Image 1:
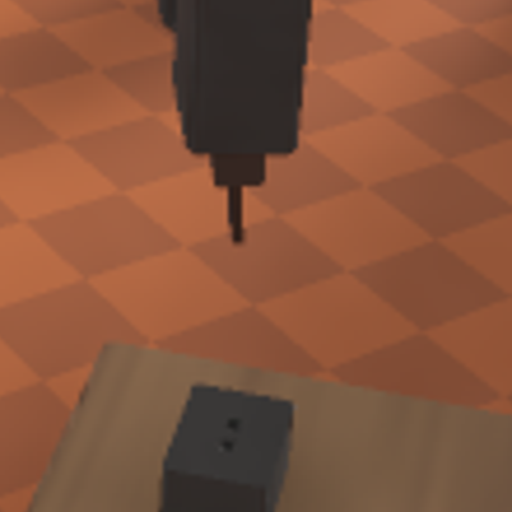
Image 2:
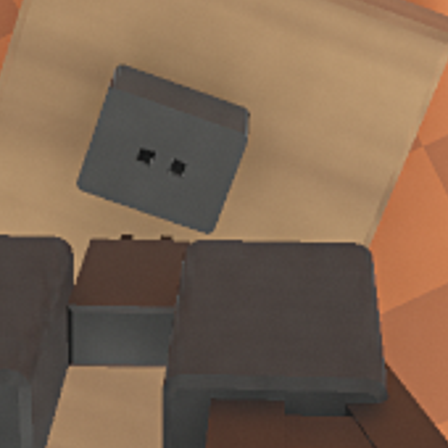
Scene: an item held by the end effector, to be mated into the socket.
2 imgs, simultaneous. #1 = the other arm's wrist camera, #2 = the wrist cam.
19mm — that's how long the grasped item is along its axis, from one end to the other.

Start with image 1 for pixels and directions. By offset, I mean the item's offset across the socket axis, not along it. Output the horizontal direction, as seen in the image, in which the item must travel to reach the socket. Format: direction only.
right

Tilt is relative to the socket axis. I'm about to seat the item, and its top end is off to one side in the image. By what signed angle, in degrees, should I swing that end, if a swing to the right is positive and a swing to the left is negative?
5°

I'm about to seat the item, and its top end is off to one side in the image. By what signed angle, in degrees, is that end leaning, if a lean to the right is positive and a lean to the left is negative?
-5°

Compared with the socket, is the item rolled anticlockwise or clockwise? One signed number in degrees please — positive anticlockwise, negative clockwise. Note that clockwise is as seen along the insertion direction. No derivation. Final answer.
+19

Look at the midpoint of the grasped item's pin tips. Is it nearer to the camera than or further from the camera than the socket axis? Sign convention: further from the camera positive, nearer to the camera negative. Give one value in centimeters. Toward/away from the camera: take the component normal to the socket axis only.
+0.02

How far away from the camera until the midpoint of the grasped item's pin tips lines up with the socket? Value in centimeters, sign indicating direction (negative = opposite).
-0.02
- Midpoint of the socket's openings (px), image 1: (230,434)
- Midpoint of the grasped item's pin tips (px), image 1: (235,231)
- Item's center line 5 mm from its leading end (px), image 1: (234,173)
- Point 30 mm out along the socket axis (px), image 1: (261,99)
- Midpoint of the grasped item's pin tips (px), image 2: (147,240)
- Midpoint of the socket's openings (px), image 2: (161,162)
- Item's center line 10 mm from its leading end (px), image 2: (135,288)
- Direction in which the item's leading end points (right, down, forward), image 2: [0.04, -0.35, 0.94]
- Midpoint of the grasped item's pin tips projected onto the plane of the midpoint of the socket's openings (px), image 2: (166,150)
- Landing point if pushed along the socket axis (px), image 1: (217,431)
